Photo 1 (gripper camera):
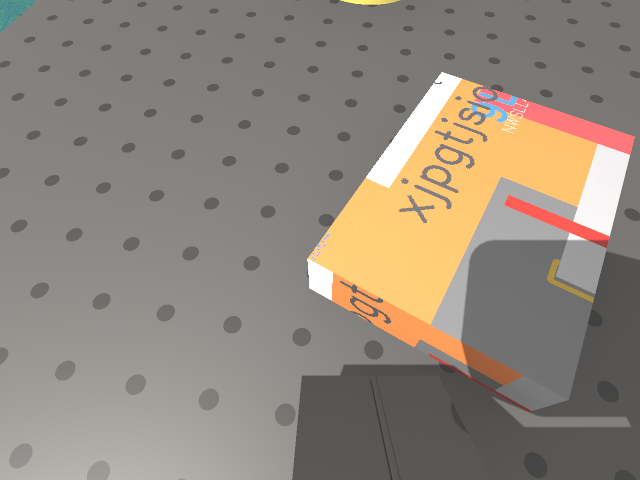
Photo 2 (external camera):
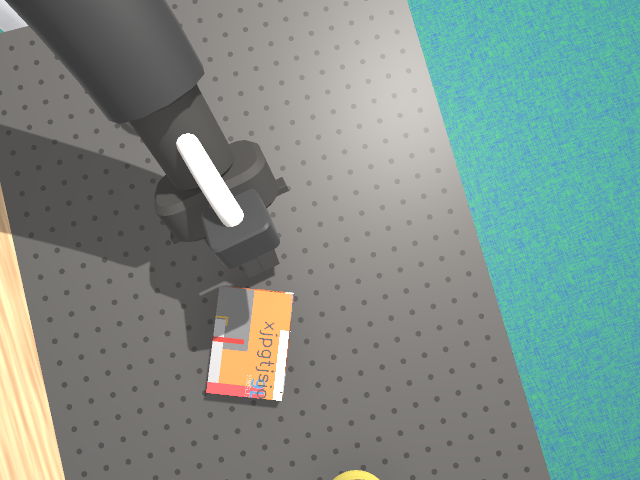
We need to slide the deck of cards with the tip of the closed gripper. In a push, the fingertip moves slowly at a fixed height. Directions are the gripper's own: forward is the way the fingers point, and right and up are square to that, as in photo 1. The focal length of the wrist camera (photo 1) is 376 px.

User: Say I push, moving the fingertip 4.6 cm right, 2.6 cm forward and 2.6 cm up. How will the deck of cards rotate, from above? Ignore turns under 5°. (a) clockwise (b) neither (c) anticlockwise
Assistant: c
